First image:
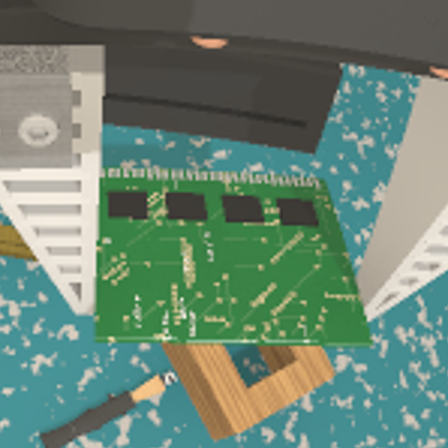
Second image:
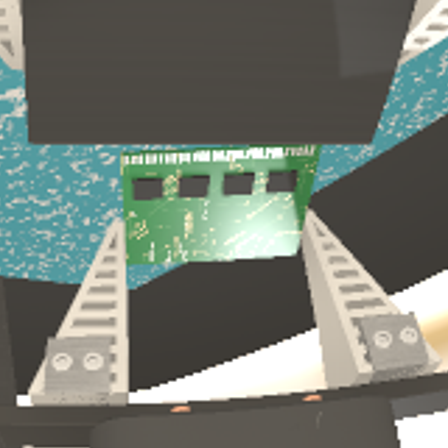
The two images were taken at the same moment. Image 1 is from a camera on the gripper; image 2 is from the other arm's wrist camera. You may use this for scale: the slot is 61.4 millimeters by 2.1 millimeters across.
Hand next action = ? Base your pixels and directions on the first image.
Swing the held board's back end 5° left and 4° to the near side, pivoting on its leading end. Turn it 2° clockwise, as seen from its back end. Shift the held board 3.0 mm left and 7.3 mm to the near side. Then slide it straight in.
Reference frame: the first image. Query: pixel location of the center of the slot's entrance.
[198, 107]
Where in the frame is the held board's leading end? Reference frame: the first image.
[212, 172]
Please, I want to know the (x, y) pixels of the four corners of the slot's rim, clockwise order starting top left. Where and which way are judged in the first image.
[87, 91], [306, 121], [304, 127], [87, 97]
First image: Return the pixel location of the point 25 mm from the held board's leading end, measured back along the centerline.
[225, 244]
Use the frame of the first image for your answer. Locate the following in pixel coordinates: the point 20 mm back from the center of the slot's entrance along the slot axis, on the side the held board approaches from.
[200, 150]
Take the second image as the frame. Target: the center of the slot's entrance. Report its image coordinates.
[222, 104]
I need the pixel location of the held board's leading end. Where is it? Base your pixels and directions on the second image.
[222, 148]
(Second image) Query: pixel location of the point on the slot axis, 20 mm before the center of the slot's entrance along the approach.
[212, 162]
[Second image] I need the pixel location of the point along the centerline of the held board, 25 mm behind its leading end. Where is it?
[217, 206]
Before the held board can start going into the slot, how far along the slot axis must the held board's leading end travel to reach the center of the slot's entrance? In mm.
20.1 mm
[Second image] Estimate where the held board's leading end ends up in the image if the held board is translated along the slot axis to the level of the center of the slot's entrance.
[233, 91]
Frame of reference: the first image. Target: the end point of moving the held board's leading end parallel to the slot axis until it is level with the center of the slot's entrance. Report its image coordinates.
[210, 128]
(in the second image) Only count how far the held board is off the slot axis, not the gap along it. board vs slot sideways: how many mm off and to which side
2.3 mm, right
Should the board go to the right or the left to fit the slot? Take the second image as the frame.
It should go to the left.
